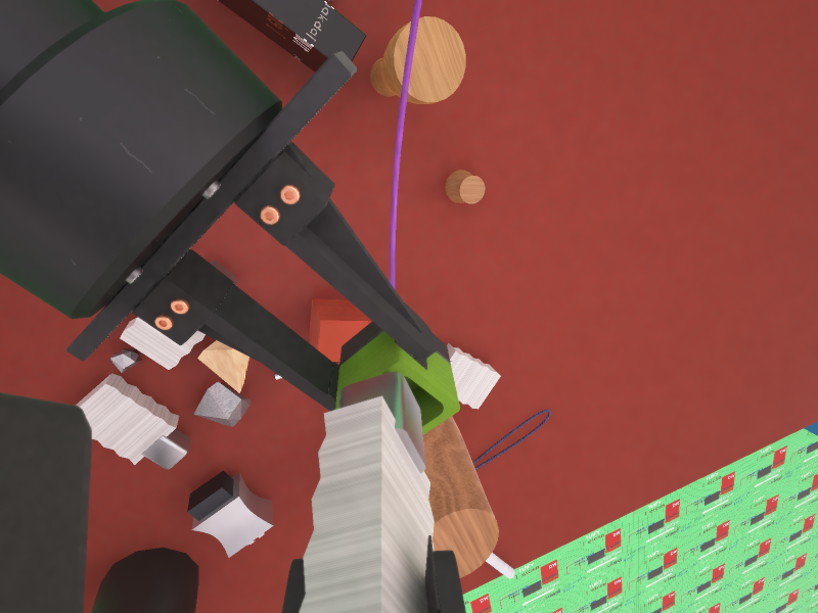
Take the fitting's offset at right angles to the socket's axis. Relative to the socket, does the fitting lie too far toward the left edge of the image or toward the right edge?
It lies too far toward the left edge.

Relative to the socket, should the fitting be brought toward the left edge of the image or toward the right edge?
It should be brought toward the right edge.

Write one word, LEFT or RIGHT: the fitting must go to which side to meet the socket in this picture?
RIGHT

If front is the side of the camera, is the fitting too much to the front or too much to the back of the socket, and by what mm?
Too much to the front, 6.0 mm.

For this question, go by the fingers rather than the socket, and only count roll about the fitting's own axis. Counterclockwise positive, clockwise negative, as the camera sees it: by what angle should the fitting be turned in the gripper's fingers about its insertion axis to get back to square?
-22.1°

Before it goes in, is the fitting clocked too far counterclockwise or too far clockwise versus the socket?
clockwise

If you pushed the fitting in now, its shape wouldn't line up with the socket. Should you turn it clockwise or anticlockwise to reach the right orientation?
Turn it anticlockwise.
